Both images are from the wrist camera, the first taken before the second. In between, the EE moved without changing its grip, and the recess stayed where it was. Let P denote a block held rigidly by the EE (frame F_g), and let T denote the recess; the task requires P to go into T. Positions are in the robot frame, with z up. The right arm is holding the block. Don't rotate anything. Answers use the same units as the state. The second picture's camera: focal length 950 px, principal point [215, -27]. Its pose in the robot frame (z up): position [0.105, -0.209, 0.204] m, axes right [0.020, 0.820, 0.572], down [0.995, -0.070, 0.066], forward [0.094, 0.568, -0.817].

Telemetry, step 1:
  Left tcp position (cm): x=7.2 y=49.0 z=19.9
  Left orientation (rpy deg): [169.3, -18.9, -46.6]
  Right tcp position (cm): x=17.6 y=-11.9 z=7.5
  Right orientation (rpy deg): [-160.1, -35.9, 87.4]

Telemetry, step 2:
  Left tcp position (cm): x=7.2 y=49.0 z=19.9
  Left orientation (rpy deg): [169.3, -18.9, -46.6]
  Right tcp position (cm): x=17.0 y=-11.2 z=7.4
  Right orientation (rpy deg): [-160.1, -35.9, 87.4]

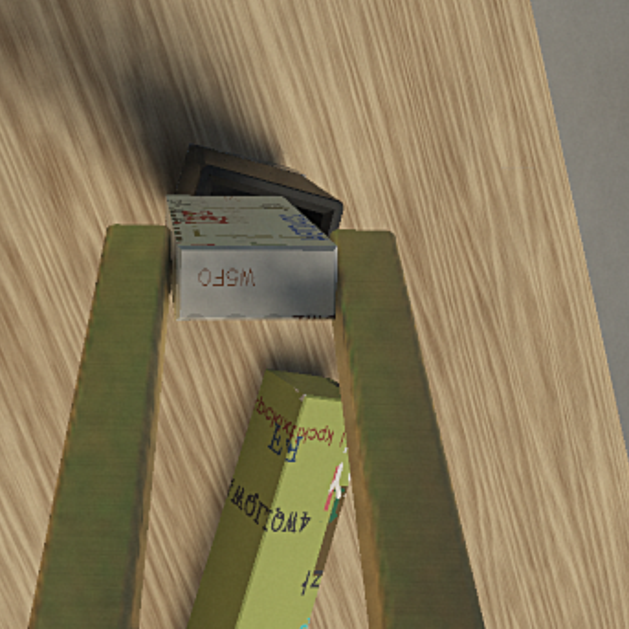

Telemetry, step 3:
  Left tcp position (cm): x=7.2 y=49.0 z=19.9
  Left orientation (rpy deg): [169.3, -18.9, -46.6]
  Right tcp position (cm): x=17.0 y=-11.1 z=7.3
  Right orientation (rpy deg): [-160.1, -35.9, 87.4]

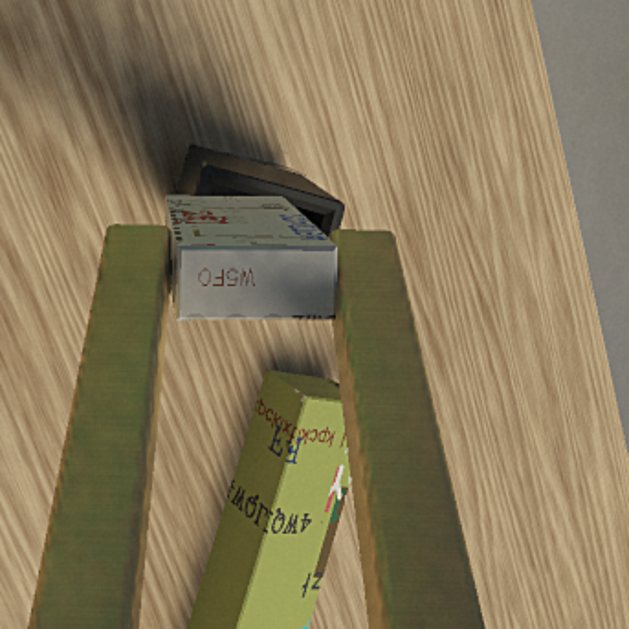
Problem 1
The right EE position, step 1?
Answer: x=17.6 y=-11.9 z=7.5
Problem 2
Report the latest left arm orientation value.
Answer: [169.3, -18.9, -46.6]
